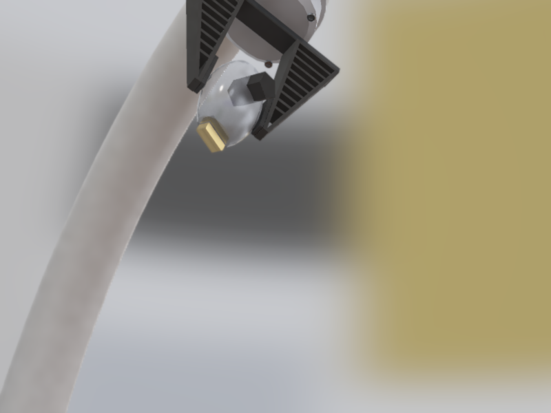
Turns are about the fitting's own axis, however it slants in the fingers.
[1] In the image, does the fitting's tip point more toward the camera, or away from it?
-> toward

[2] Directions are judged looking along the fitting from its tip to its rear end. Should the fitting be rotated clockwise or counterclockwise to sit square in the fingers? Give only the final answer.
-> counterclockwise

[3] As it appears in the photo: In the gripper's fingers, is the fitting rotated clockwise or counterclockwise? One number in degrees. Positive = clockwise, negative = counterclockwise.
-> 24
